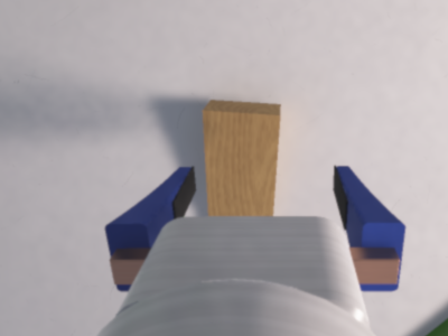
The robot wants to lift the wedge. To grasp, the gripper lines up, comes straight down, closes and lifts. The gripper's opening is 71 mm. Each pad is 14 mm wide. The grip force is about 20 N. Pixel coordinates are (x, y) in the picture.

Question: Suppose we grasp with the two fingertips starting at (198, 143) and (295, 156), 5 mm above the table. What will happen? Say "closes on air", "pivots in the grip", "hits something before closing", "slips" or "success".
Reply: success
